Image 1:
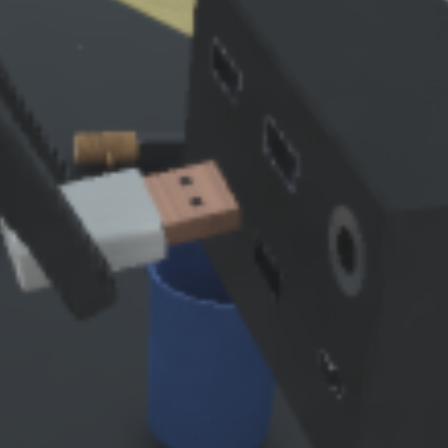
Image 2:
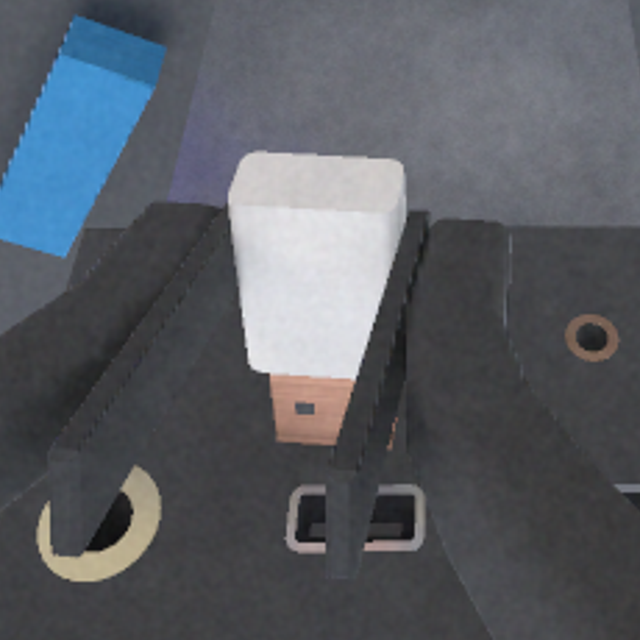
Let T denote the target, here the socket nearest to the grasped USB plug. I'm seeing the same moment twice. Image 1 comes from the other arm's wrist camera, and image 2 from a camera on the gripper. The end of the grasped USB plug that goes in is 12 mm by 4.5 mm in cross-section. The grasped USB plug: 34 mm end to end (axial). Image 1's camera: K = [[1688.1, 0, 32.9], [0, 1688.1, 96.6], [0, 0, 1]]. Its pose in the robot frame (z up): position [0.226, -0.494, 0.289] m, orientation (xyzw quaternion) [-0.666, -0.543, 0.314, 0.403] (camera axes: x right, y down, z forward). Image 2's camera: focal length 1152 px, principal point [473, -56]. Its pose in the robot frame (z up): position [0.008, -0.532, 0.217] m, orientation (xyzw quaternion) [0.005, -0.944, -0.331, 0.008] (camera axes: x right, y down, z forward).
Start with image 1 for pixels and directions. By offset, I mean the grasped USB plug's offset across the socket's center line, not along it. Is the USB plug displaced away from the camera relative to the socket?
Yes

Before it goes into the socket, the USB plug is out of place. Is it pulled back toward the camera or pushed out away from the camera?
Pushed out

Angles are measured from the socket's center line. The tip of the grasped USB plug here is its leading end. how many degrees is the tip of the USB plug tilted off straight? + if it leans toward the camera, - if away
+4°

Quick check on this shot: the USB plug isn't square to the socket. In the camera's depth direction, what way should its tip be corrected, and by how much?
Away from the camera, 4°

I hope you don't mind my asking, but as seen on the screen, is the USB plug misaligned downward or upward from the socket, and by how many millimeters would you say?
Downward, 5.4 mm

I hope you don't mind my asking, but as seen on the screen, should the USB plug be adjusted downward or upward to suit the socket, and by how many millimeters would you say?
Upward, 5.4 mm

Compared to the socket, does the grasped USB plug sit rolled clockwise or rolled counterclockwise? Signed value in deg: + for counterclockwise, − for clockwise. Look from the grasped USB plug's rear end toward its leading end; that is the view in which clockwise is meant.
-5
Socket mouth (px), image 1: [280, 153]
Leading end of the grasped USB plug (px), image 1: [227, 194]
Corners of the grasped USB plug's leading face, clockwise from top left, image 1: [214, 159], [239, 206], [240, 229], [215, 182]
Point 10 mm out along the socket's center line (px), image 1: [217, 159]
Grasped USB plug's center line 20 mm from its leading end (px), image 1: [100, 224]
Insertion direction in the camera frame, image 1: [0.98, -0.09, 0.20]
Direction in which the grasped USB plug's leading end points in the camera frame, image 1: [0.97, -0.22, 0.13]
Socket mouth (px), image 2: [356, 517]
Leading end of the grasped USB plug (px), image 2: [337, 428]
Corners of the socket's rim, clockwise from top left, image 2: [299, 494], [416, 493], [414, 541], [294, 542]
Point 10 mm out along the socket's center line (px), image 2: [351, 471]
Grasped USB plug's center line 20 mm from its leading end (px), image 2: [326, 292]
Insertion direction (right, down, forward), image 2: [-0.01, 0.78, 0.62]
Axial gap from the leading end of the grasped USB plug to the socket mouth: 8.7 mm
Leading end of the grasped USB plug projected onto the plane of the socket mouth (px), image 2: [342, 469]
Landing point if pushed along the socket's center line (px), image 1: [281, 188]

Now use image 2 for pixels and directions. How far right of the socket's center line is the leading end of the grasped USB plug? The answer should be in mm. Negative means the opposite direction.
-0.9

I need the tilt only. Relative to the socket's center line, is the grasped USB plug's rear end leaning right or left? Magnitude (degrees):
1 degree right
